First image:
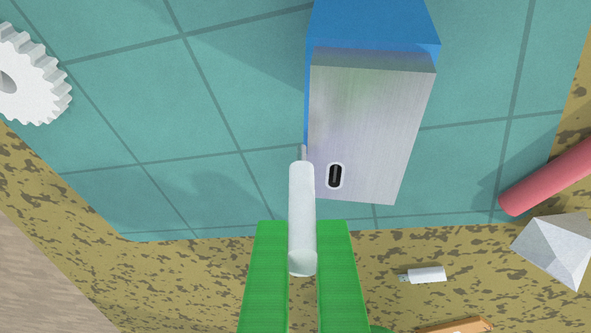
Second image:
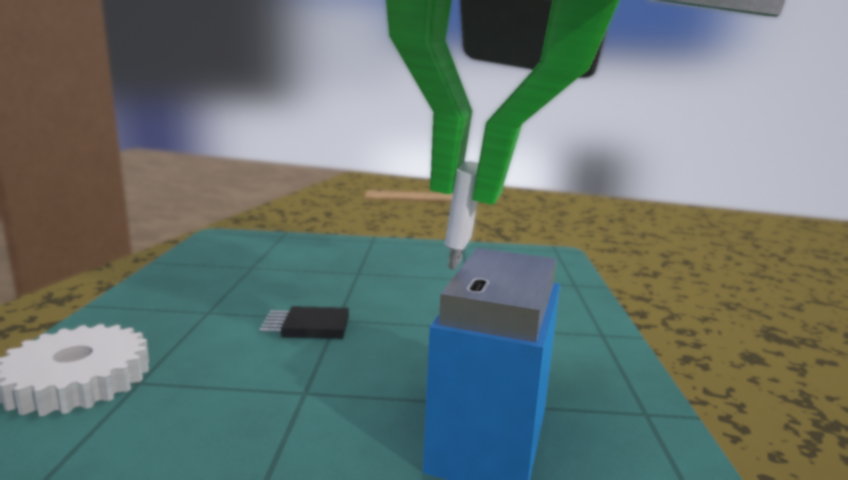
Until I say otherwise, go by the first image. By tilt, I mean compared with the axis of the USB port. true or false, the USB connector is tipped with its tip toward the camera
true
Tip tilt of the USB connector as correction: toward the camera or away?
As correction, the tip should be tilted 5° away from the camera.
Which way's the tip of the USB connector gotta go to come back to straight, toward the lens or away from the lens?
Away
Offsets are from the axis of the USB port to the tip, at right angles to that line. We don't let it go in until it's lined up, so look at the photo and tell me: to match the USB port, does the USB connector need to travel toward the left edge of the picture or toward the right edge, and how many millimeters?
Toward the right edge, 9 mm
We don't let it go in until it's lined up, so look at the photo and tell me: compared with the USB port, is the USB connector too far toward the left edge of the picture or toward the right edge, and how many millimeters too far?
Toward the left edge, 9 mm
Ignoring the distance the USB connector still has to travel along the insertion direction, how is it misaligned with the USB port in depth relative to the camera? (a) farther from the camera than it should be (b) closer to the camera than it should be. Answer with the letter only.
b
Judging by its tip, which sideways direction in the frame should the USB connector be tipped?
Right
